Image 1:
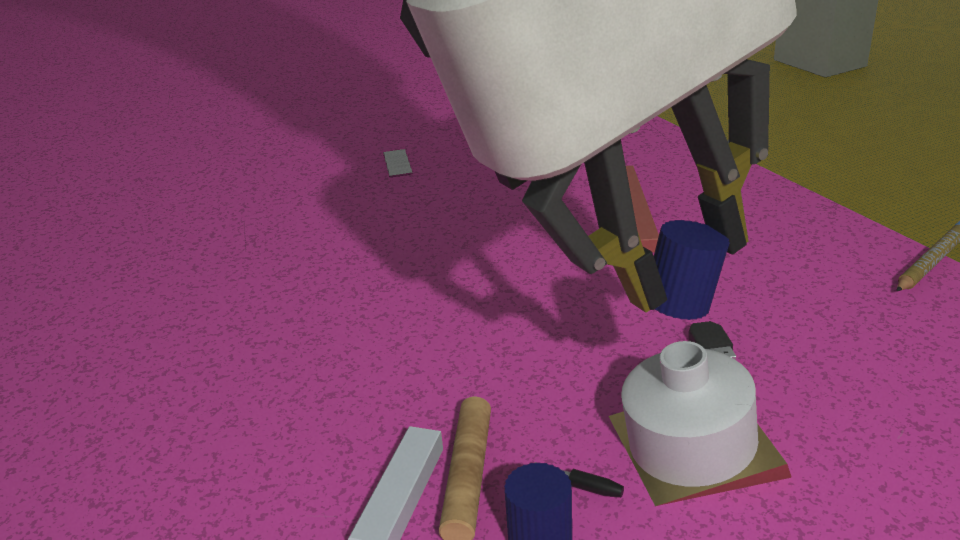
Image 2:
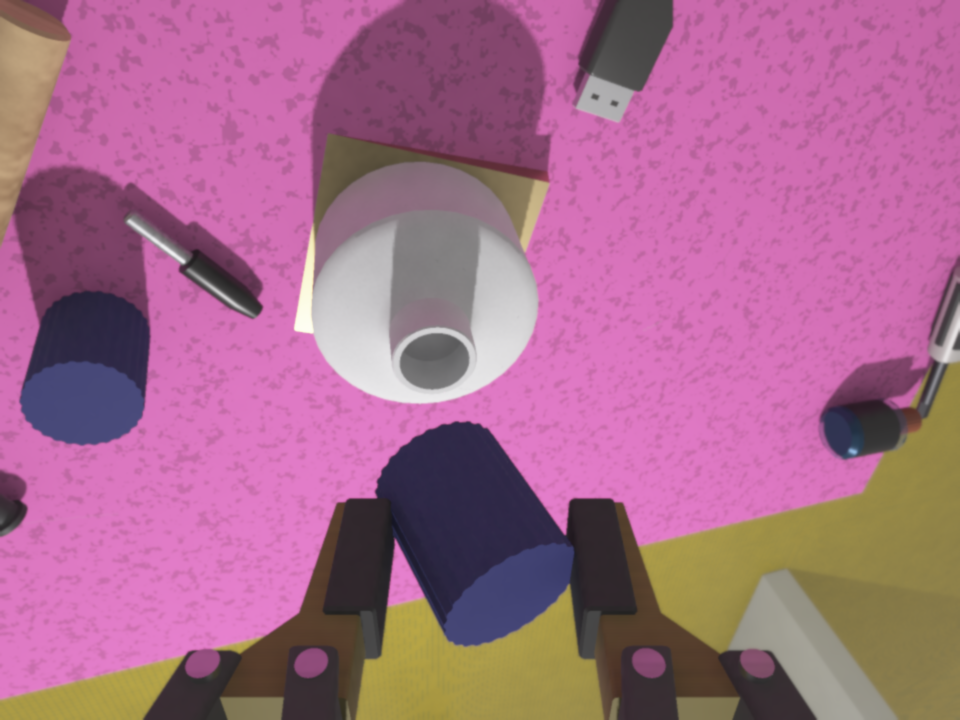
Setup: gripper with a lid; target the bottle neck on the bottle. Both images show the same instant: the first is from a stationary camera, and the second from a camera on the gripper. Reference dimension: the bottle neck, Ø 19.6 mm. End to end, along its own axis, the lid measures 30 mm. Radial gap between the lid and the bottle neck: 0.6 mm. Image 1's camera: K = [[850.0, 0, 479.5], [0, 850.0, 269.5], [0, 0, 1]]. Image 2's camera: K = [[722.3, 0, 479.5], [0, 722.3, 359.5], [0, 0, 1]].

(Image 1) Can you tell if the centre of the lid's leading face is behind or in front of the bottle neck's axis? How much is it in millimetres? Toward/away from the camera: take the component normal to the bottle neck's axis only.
4.4 mm in front

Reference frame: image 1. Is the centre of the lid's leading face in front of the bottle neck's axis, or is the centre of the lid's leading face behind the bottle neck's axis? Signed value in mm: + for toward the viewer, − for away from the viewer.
4.4

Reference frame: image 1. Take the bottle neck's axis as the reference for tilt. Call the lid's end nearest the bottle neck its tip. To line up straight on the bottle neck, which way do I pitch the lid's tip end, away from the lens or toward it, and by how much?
Away from the lens, 7°

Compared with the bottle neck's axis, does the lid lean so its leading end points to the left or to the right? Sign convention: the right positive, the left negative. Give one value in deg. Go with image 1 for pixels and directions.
-19

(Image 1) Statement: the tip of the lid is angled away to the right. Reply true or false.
false
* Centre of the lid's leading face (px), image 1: (676, 302)
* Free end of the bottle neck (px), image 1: (683, 355)
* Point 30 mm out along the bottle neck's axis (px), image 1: (676, 297)
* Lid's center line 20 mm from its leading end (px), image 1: (688, 258)
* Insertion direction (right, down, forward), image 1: [0.21, 0.82, 0.53]
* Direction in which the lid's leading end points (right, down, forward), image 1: [-0.13, 0.87, 0.47]
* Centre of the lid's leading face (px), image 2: (437, 471)
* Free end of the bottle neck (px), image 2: (434, 362)
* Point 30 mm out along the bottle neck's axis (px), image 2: (450, 453)
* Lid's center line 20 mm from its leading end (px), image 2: (485, 550)
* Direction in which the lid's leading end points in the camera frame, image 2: [-0.46, -0.60, 0.65]
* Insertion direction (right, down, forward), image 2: [-0.15, -0.59, 0.79]
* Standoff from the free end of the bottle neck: 31.0 mm
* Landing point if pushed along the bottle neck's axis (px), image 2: (423, 375)
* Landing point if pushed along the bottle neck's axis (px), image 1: (683, 362)

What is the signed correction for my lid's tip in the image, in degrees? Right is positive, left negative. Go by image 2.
19°

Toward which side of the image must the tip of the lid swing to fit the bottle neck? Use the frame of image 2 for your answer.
Right

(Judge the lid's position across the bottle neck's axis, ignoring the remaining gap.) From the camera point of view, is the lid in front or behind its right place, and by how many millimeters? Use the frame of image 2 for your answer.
Behind, 3.2 mm
